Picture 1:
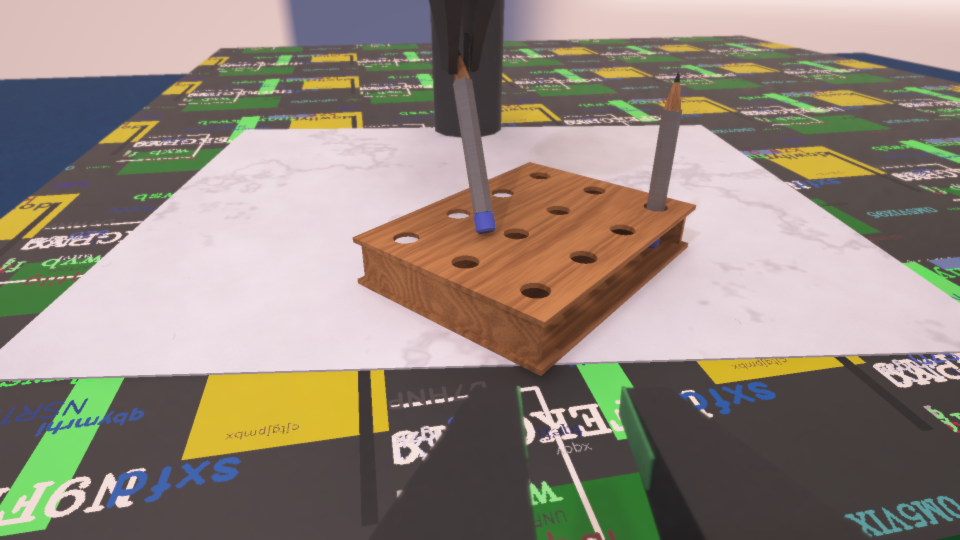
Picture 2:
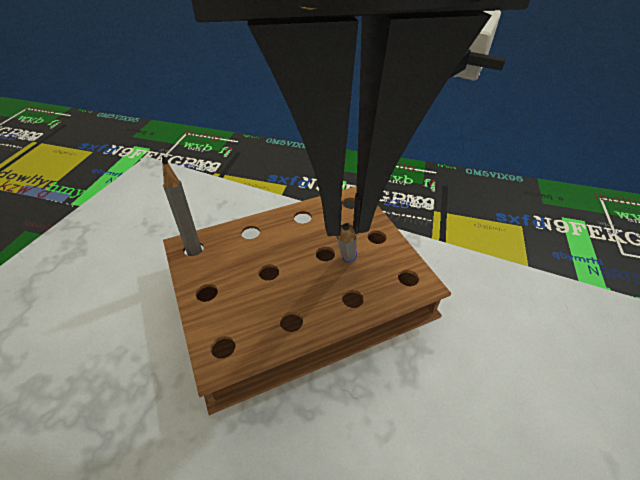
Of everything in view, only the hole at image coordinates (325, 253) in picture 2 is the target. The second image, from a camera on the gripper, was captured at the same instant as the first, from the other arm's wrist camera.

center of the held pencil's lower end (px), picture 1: (486, 232)
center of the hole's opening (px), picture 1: (516, 233)
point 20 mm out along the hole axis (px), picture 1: (517, 194)
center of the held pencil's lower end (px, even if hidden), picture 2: (349, 255)
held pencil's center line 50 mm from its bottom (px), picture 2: (347, 242)
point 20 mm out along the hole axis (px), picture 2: (326, 231)
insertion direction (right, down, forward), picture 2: [-0.01, 0.70, 0.72]
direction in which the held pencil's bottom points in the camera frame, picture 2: [0.09, 0.17, 0.98]
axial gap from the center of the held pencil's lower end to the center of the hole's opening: 2.3 mm
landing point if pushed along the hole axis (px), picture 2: (348, 257)
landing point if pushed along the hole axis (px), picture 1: (486, 236)
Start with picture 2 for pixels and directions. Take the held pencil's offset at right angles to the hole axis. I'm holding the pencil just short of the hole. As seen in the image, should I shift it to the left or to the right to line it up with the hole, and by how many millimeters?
To the left, 15.0 mm
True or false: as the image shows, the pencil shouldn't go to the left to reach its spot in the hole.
False
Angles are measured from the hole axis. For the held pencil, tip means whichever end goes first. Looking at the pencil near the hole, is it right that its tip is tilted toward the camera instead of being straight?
No
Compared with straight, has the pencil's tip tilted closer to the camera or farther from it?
Farther from the camera.
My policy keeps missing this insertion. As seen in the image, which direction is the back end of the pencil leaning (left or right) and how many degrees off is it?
Left, 3 degrees
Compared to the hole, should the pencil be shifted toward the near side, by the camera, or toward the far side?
Toward the far side, 2.0 mm.
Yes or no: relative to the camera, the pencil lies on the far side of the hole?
No
